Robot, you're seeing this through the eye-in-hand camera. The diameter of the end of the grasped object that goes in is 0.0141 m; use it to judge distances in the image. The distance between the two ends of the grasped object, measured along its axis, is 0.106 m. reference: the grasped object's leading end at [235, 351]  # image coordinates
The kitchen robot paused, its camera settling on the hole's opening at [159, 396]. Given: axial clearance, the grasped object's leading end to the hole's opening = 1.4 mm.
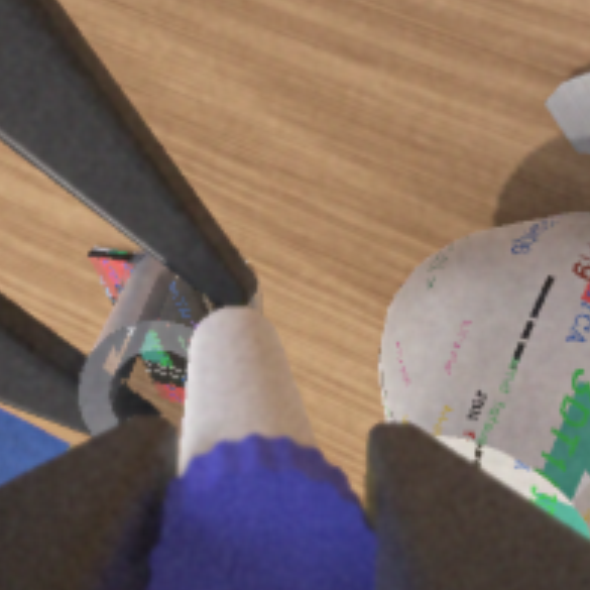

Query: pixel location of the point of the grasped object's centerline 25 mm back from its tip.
[239, 381]
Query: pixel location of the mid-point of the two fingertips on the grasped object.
[271, 488]
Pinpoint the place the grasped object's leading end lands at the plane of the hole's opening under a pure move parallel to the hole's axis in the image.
[236, 348]
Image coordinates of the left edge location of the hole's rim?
[110, 384]
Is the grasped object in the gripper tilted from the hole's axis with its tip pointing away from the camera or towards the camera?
Away
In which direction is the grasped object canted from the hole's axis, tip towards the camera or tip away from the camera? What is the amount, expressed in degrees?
11° away
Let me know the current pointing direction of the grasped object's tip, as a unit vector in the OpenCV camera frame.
[-0.09, -0.11, 0.99]
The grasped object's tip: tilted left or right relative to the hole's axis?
Left
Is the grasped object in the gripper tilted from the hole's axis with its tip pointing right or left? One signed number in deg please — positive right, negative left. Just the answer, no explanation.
-2
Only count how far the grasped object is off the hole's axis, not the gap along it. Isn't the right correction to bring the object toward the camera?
No
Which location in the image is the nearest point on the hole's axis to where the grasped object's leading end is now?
[157, 400]
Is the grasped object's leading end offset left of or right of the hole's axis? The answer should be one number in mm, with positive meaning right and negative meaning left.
9.6
